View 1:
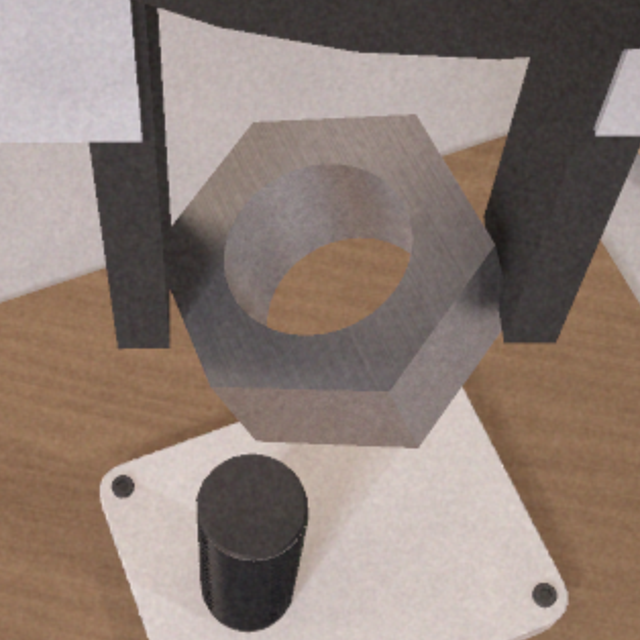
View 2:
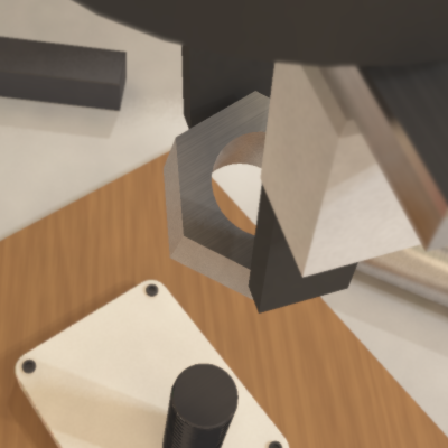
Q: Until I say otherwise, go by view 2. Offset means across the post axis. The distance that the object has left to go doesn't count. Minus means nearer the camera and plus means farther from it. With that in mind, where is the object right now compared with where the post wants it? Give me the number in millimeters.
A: +10.1 mm
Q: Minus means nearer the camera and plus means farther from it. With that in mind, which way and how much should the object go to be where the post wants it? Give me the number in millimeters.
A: -10.1 mm
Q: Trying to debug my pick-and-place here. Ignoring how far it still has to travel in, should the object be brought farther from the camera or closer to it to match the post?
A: Closer
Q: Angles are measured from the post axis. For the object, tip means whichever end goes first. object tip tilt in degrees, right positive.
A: -9.4
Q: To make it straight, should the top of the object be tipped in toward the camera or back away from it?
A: It should be tipped 14.8 degrees back away from the camera.
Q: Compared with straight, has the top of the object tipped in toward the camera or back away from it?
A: It has tipped 14.8 degrees in toward the camera.
